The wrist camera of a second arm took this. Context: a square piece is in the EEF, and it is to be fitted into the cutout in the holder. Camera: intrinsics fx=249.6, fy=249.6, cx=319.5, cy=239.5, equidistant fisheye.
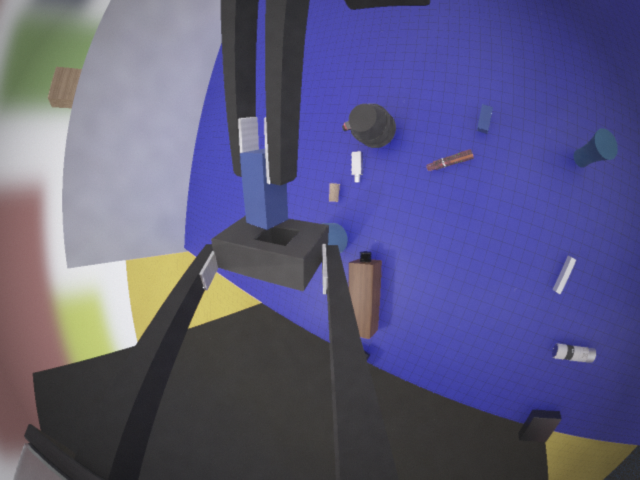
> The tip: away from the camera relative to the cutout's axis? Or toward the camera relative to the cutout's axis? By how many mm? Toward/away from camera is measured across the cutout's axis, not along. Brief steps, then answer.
Tip at [267, 221], cutout at [277, 234]
Gap along the axis ≈ 6.2 mm
Pushed straight in, it lands at [268, 233]
Its miss has a component of 1.1 px away from the camera
Scale that way ≈ 0.99 px/mm
Offset = 1.1 / 0.99 = 1.1 mm
Answer: away, 1.1 mm

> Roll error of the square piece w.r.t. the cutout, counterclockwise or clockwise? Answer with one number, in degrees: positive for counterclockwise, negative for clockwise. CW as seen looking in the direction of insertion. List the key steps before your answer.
Across its tip, its midline runs from [256, 226] to [277, 216]
Matched to the cutout, that would run from [259, 227] to [274, 216]
So it's rolled about 16° clockwise
Answer: -16
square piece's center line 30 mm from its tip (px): [263, 154]
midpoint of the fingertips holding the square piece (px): [263, 178]
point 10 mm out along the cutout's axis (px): [276, 214]
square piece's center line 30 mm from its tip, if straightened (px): [264, 154]
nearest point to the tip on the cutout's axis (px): [276, 221]
